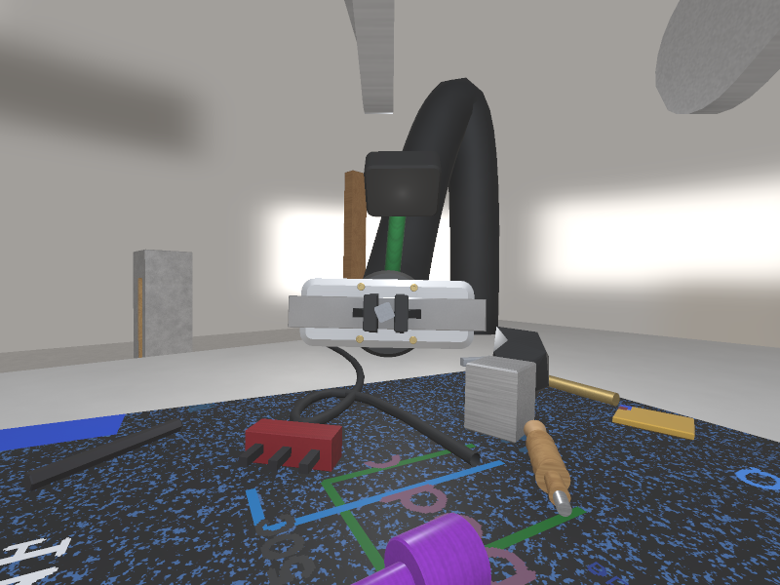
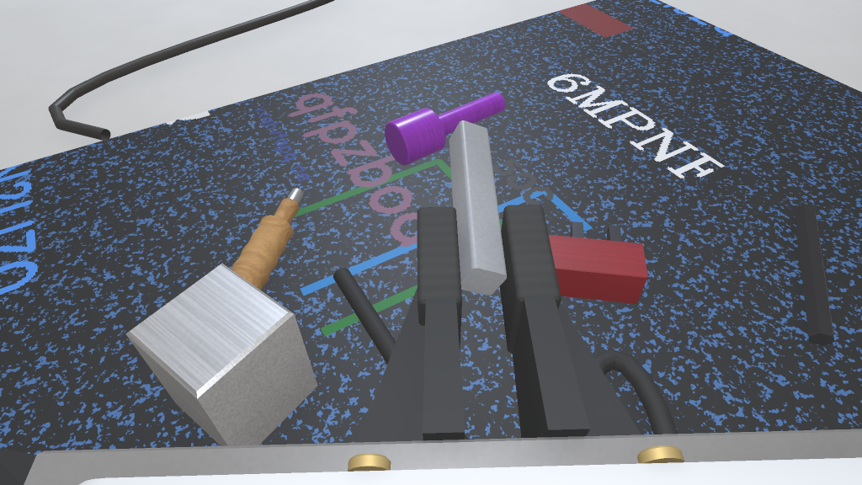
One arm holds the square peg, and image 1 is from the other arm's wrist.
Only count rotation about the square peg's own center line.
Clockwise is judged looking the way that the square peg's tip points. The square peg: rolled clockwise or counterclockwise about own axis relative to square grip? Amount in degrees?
clockwise, 24°
